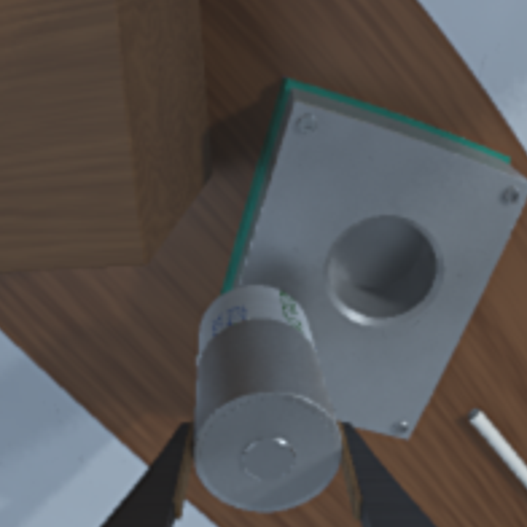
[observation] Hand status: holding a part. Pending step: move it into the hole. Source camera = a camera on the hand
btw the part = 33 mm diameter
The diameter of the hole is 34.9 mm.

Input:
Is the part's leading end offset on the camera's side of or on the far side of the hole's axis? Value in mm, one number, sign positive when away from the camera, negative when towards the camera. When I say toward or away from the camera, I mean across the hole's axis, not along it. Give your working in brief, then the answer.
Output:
Tip at [254, 335], hole at [384, 273]
Gap along the axis ≈ 16.1 mm
Pushed straight in, it lands at [255, 310]
Its miss has a component of 21.3 px away from the camera
Scale that way ≈ 2.81 px/mm
Offset = 21.3 / 2.81 = 7.6 mm
Final answer: 7.6
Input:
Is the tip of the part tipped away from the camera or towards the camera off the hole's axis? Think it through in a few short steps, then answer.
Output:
Tip at [254, 335]
50 mm back along its center line: [265, 428]
If it were straight, that would be at [247, 440]
The difference has a component of 9.1 px towards the camera
At about 3.35 px/mm, that's 9.1 / 3.35 = 2.7 mm
Its tail end leans asin(2.7 / 50) = 3° that way, so its tip points away from the camera
Final answer: Away
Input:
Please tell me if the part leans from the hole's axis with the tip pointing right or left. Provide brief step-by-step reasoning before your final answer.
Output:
Tip at [254, 335]
50 mm back along its center line: [265, 428]
If it were straight, that would be at [247, 440]
The difference has a component of 19.7 px right
At about 4.21 px/mm, that's 19.7 / 4.21 = 4.7 mm
Its tail end leans asin(4.7 / 50) = 5° that way, so its tip points left
Final answer: Left
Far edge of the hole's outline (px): [388, 320]
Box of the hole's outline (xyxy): [329, 221, 438, 321]
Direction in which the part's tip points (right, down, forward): [-0.06, -0.54, 0.84]
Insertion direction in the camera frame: [0.03, -0.60, 0.80]
